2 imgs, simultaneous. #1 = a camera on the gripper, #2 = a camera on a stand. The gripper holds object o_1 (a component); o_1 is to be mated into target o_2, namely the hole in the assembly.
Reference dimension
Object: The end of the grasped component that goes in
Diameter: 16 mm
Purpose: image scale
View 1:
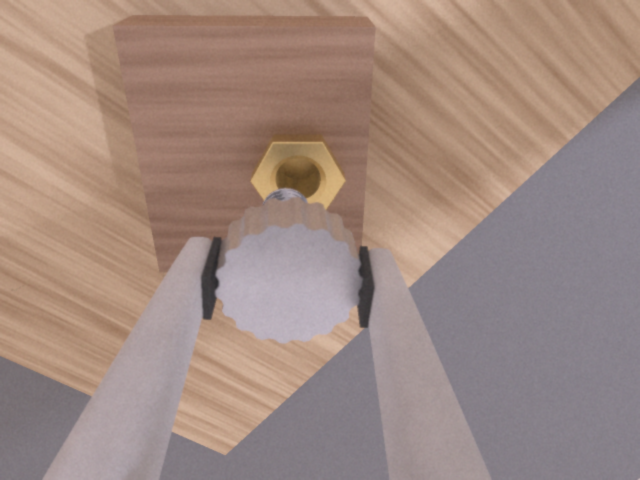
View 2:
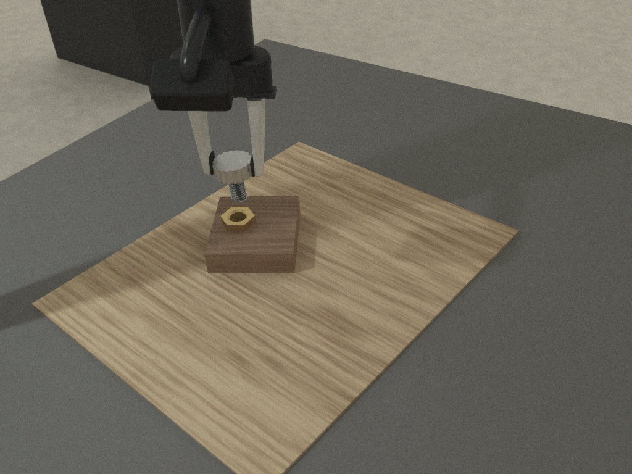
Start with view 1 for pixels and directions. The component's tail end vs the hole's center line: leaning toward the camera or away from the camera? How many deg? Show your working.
If it were straight, the component would be seen about 28° from end-on
It's seen about 28° from end-on
Its tail end leans 28 - 28 = 0°
Answer: 0°
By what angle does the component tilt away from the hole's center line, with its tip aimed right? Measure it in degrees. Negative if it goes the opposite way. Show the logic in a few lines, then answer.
Tip at [285, 208]
30 mm back along its center line: [288, 258]
If it were straight, that would be at [283, 258]
The difference has a component of 5.3 px right
At about 3.56 px/mm, that's 5.3 / 3.56 = 1.5 mm
Its tail end leans asin(1.5 / 30) = 3° that way, so its tip points left
Answer: -3
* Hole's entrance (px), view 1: [298, 181]
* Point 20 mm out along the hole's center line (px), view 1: [298, 207]
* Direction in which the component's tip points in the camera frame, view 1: [-0.09, -0.52, 0.85]
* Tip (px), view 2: [239, 198]
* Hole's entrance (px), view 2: [237, 215]
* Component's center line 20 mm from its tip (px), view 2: [236, 181]
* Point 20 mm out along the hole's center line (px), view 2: [235, 199]
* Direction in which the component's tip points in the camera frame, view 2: [0.09, 0.79, 0.61]
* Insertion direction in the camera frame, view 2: [0.04, 0.79, 0.62]
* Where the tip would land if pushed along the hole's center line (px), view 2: [241, 215]
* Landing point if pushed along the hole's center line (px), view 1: [286, 181]
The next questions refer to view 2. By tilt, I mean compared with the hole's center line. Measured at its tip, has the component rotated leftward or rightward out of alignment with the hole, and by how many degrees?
Rightward, 3°
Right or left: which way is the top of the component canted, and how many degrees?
Left, 3 degrees
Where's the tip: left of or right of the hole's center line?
Right
